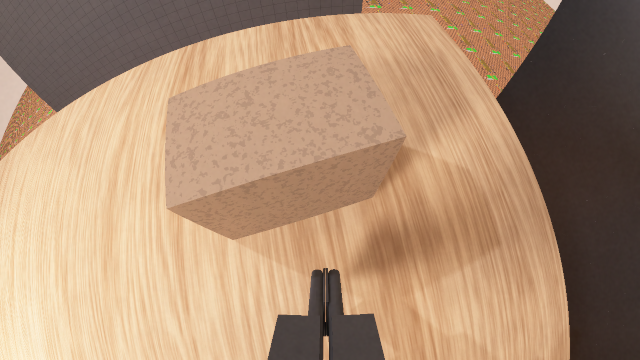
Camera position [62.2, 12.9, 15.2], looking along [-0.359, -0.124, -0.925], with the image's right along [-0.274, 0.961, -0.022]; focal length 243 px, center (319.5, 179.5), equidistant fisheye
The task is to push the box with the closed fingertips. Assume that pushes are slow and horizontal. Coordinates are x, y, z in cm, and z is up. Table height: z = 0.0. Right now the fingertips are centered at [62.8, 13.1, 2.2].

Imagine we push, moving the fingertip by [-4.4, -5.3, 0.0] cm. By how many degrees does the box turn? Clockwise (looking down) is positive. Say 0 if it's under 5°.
27
